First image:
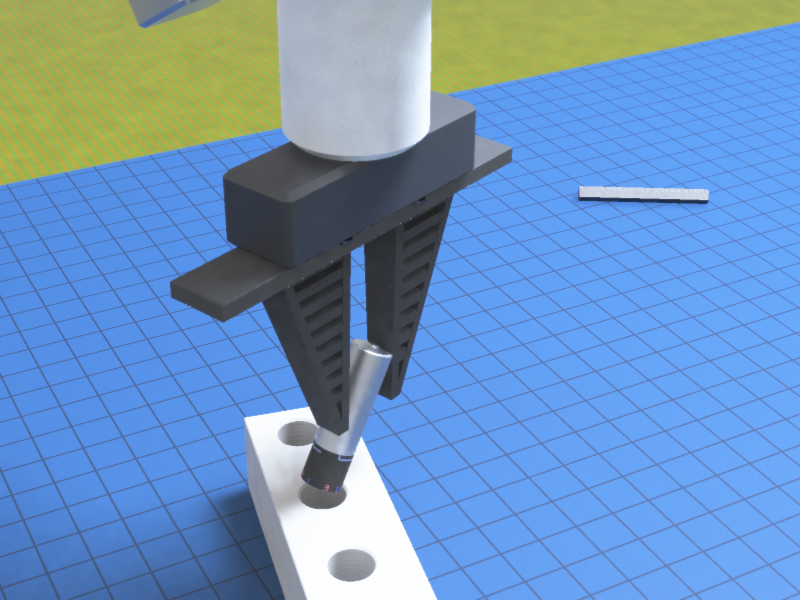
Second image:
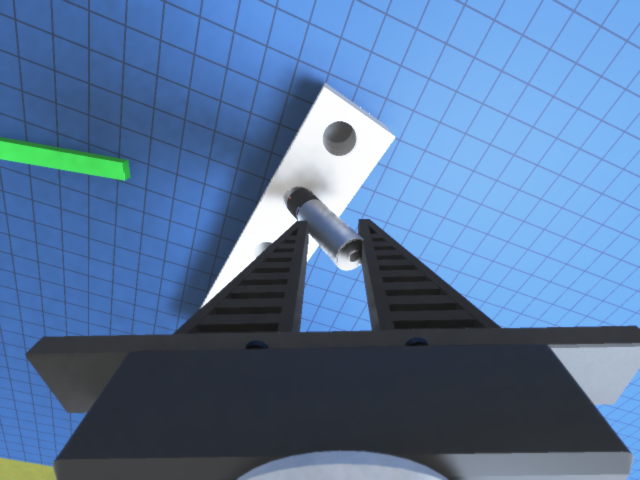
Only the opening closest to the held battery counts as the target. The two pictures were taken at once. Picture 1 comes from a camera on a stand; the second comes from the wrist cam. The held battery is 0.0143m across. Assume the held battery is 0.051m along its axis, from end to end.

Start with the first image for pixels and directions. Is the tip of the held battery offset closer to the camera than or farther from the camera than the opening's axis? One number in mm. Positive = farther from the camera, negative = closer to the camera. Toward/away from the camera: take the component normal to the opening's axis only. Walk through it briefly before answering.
The first image: tip at (320, 483), opening at (323, 493)
The second image: tip at (300, 202), opening at (299, 202)
Let g be the gap along the axis, d the offset away from the first image's camera, and s the offset to the right in the first image
s ≈ -0.8 mm
In the first image it looks 3.4 mm out along the axis: 0.78 g + 0.63 d = 3.4
In the second image it looks -0.3 mm out along the axis: 0.39 g - 0.78 d + 0.48 s = -0.3
Solving: g = 3.2 mm, d = 1.5 mm
=> +1.5
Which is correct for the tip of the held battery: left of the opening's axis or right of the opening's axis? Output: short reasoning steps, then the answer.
Tip at (320, 483), opening at (323, 493)
Gap along the axis ≈ 3.2 mm
Pushed straight in, it lands at (320, 490)
Its miss has a component of 2.4 px left
Scale that way ≈ 2.99 px/mm
Offset = 2.4 / 2.99 = 0.8 mm
=> Left
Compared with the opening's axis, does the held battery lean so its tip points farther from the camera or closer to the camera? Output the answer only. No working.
Closer
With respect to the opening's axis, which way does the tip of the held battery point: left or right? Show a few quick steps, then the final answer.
Tip at (320, 483)
50 mm back along its center line: (372, 347)
If it were straight, that would be at (316, 358)
The difference has a component of 57.1 px right
At about 3.11 px/mm, that's 57.1 / 3.11 = 18.4 mm
Its back end leans asin(18.4 / 50) = 22° that way, so its tip points left
=> Left
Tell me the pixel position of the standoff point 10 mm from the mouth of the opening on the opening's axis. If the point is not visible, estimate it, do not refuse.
(322, 469)
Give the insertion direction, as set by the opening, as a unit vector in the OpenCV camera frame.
[0.00, 0.86, 0.51]
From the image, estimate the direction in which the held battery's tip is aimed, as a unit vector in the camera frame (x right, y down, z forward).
[-0.35, 0.92, 0.19]
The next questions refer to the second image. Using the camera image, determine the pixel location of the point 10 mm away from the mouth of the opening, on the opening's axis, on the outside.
(298, 210)
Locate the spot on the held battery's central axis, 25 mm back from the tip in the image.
(323, 225)
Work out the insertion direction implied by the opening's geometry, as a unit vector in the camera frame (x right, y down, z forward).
[0.00, -0.51, 0.86]
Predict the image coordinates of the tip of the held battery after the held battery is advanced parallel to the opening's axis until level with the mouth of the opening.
(300, 199)
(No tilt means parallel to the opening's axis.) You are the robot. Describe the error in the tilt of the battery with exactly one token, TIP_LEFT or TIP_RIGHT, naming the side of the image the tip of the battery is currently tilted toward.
TIP_LEFT
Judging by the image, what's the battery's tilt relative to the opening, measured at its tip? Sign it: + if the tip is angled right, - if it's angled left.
-27°
